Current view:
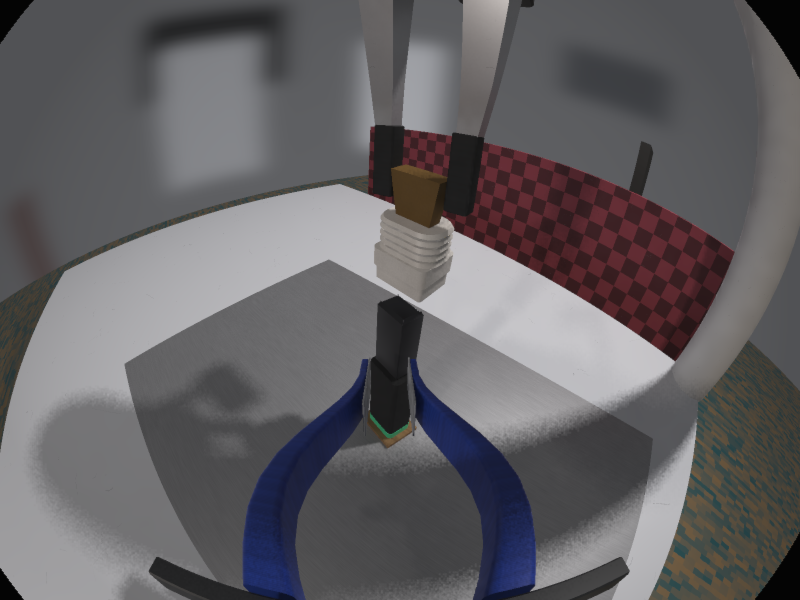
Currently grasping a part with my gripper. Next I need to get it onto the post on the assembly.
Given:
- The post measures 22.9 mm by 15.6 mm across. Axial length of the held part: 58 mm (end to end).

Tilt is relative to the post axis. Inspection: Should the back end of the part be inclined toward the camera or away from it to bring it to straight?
The back end should be inclined 6.2° away from the camera.
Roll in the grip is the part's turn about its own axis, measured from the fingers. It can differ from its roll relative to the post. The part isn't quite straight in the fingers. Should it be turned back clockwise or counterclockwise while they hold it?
It should be turned back counterclockwise, 8.4 degrees.
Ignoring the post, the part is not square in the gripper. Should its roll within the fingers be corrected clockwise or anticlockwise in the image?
Anticlockwise
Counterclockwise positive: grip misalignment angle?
-8.4°
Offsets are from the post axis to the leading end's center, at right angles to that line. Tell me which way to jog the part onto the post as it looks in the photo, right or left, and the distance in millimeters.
Left, 3.9 millimeters
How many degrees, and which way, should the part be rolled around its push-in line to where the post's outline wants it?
9.6° clockwise.
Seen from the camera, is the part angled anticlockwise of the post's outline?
Yes
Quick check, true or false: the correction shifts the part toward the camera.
True
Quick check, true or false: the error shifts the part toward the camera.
False
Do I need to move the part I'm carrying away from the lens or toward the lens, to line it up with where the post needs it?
I need to move it toward the lens.
